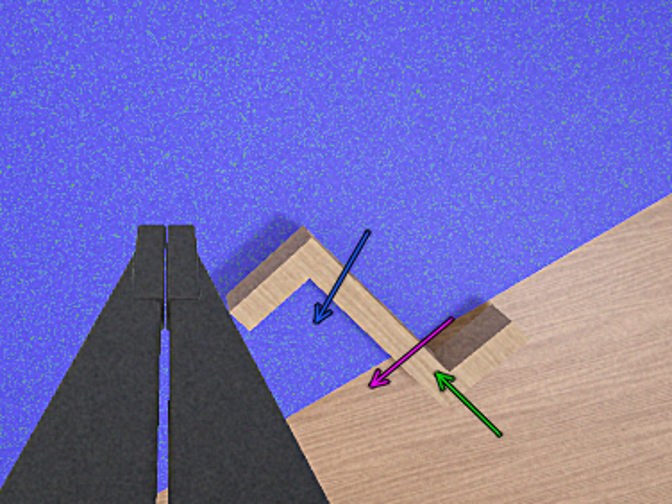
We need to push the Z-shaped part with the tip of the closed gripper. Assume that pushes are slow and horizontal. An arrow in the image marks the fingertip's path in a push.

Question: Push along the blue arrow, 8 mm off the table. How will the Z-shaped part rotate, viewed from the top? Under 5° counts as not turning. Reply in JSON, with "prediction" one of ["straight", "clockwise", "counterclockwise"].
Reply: {"prediction": "counterclockwise"}
